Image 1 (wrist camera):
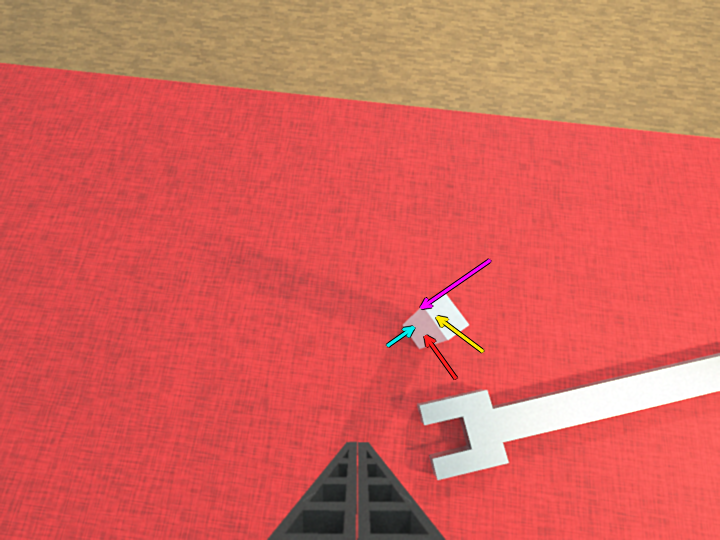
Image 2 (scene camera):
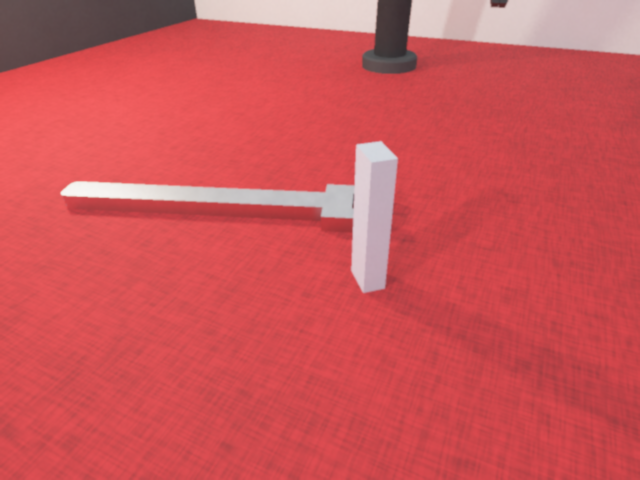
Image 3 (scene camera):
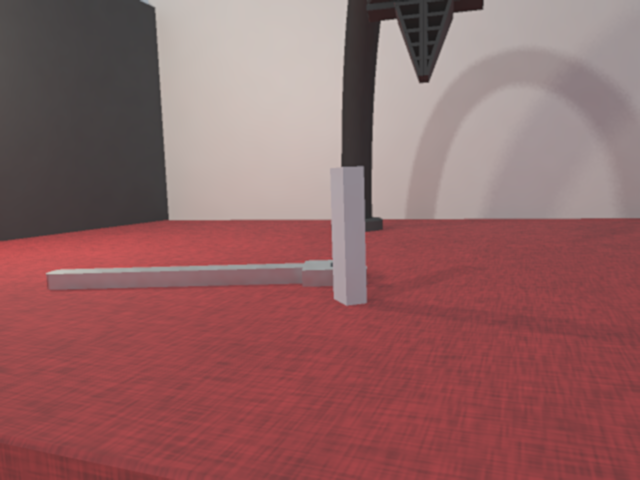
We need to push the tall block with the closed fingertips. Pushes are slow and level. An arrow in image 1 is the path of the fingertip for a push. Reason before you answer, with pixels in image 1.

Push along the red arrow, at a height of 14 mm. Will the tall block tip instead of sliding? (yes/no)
Center of mass: (429, 324)
Path: (455, 377) to (426, 336)
The push is 14 mm up, and the edge of the base is 12 mm past the center of mass.
Tipping takes table friction over about 0.9, and most tables have less.
Answer: no
